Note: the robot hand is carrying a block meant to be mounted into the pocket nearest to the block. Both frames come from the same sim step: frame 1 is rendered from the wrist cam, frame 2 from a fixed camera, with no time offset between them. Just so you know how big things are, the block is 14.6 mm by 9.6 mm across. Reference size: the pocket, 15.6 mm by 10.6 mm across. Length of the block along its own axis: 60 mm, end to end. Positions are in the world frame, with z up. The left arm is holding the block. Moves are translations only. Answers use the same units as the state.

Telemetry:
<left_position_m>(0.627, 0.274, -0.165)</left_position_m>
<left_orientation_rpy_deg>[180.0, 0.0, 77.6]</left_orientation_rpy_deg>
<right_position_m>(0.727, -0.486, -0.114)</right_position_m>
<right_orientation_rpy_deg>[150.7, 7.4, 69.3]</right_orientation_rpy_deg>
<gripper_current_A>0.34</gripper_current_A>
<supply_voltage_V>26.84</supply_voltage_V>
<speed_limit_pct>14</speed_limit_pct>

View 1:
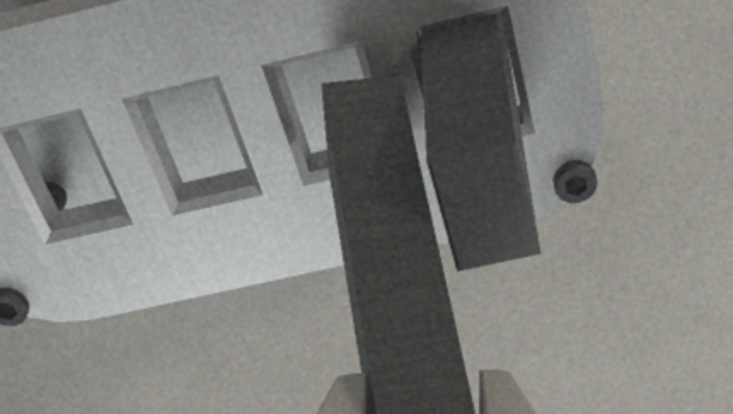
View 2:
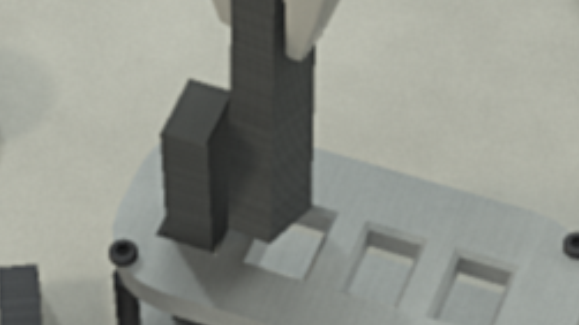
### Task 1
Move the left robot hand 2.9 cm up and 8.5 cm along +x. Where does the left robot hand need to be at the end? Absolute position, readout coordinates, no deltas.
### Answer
(0.712, 0.274, -0.136)

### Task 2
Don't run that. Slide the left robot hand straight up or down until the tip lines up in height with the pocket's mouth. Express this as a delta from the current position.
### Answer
(0.000, 0.000, -0.004)
